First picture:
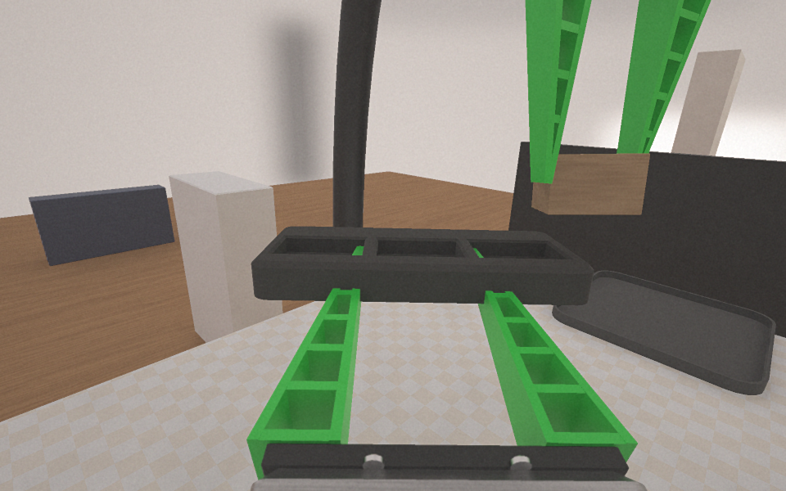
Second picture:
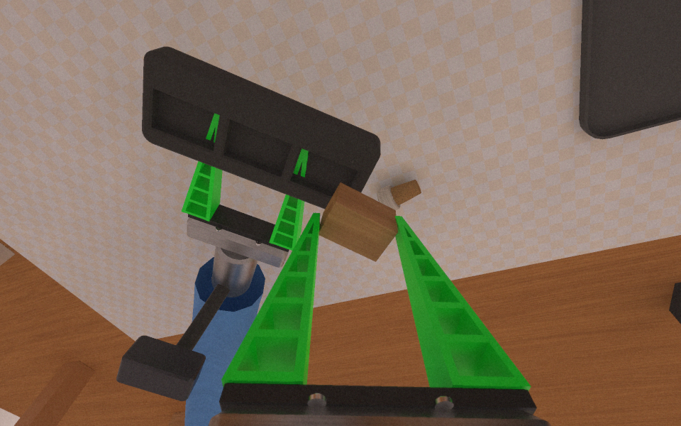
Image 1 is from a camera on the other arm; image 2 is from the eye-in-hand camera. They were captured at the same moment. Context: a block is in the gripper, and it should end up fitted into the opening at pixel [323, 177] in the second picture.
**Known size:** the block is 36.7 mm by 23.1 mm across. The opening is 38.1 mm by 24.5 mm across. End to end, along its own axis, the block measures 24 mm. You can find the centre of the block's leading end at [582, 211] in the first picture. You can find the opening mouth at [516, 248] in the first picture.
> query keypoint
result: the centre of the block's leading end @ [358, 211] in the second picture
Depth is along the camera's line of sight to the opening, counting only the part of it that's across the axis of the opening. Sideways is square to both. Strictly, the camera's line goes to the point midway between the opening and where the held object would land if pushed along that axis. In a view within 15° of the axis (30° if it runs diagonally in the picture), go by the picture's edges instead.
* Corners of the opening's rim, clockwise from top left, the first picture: [468, 239], [546, 241], [570, 258], [480, 256]
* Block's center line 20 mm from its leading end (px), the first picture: [587, 164]
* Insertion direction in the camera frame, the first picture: [-0.03, 0.95, 0.31]
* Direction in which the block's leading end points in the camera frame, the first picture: [0.01, 0.97, 0.23]
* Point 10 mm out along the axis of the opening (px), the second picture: [321, 185]
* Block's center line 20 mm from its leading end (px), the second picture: [357, 229]
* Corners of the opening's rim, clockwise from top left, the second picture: [301, 149], [359, 172], [344, 202], [289, 181]
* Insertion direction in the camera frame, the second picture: [0.09, -0.58, 0.81]
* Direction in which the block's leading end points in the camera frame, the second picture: [0.09, -0.50, 0.86]
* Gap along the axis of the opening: 18 mm
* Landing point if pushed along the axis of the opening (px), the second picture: [360, 194]
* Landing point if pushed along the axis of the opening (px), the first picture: [574, 251]
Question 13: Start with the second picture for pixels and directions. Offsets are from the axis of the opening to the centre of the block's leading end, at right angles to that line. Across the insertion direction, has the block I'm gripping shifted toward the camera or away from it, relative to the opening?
It has shifted away from the camera.
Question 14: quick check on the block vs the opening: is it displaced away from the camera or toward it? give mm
away from the camera, 8 mm
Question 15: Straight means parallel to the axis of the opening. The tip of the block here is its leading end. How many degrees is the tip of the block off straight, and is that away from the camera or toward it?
5°, away from the camera
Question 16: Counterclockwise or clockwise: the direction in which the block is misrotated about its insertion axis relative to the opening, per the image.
clockwise
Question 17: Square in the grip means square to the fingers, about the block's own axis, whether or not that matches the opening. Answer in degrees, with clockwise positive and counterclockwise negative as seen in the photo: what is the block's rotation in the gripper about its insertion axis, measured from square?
+24°
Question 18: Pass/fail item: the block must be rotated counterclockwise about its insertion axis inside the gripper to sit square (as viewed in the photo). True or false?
True
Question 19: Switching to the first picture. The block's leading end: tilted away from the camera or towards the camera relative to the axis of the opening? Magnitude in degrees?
Towards, 3°
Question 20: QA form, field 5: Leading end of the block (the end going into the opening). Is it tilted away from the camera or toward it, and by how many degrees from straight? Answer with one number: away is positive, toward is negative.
-3°
